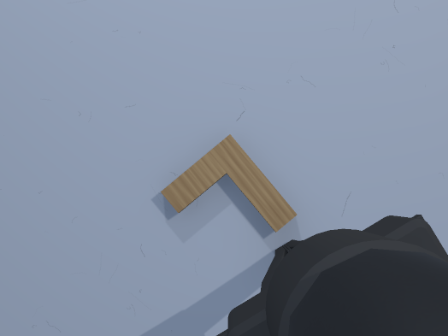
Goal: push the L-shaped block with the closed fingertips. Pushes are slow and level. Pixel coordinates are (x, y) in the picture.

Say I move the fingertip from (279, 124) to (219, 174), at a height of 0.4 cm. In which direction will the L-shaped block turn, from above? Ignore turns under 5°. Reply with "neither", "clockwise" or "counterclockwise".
counterclockwise
